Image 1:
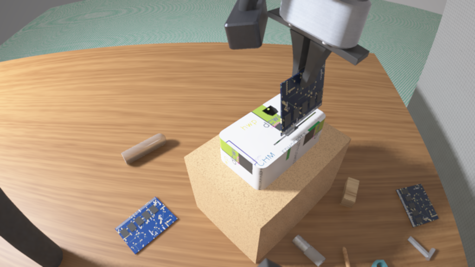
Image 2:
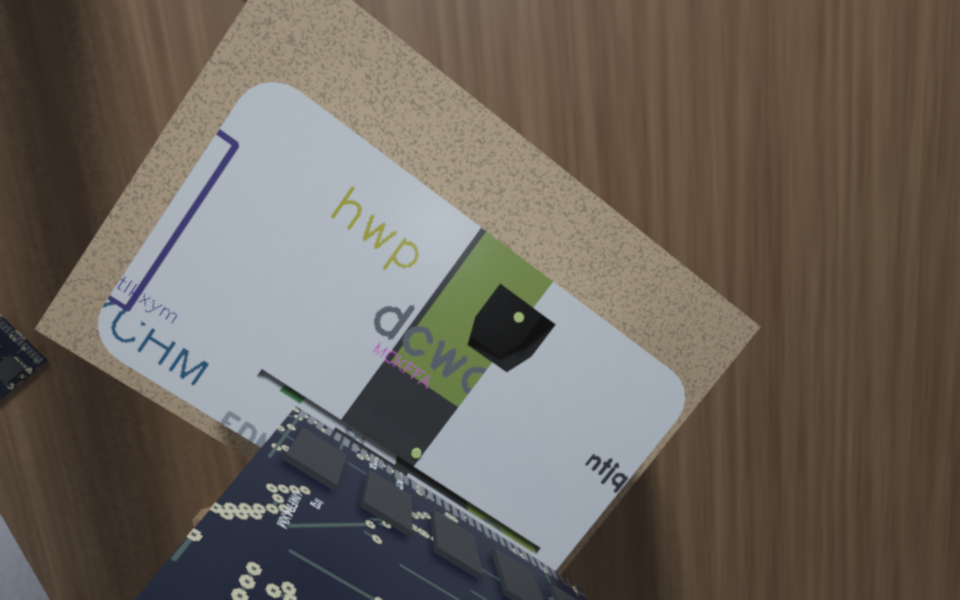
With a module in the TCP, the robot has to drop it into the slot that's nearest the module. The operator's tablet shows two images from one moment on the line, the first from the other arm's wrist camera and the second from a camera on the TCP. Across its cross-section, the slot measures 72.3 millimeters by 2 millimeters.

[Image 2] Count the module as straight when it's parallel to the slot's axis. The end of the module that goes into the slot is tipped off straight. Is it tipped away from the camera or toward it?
away

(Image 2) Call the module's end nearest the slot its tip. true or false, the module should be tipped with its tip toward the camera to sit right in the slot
true

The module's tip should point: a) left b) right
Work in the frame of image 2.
b

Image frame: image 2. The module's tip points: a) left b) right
a

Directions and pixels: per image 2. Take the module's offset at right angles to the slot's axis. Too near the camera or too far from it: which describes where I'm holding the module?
Too far from it.

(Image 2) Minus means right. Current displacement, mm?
-8 mm

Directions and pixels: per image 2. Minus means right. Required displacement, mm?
8 mm

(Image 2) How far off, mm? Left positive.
-8 mm
